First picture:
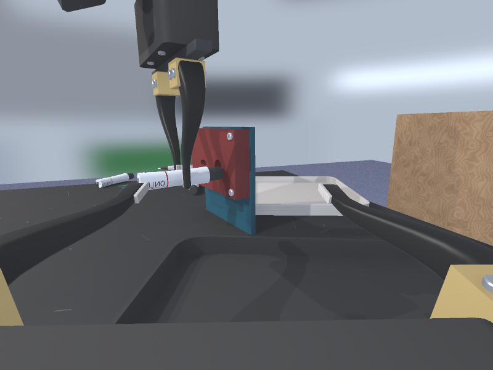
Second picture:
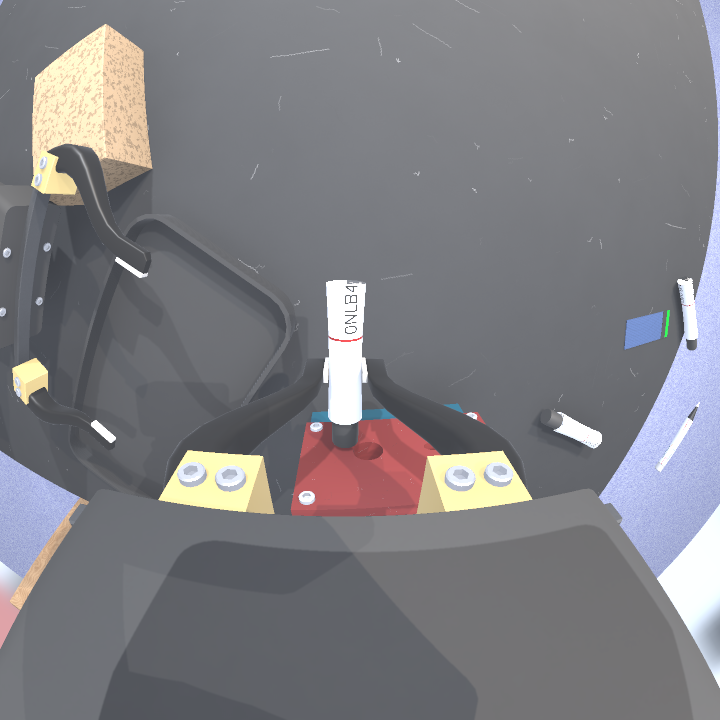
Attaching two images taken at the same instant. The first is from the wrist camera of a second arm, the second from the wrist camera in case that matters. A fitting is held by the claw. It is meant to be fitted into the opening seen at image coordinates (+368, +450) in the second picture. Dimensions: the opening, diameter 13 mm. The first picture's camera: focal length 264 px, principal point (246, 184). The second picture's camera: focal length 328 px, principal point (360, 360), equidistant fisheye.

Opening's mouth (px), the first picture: (217, 166)
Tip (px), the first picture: (220, 173)
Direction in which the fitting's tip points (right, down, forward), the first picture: [0.86, -0.12, 0.50]
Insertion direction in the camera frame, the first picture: [0.82, -0.14, 0.55]
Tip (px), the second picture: (345, 440)
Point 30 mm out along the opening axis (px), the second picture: (366, 389)
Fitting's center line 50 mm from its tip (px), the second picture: (345, 330)
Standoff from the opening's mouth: 2.8 mm
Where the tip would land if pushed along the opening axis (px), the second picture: (345, 445)
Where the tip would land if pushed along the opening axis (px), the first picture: (223, 172)
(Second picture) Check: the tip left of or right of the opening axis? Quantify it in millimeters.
Left, 9.8 mm
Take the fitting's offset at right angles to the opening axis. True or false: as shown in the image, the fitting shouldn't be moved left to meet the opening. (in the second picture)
True
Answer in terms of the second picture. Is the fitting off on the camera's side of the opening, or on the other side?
the other side
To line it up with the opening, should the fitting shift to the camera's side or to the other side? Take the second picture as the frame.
the camera's side
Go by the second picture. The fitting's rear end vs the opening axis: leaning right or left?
Right
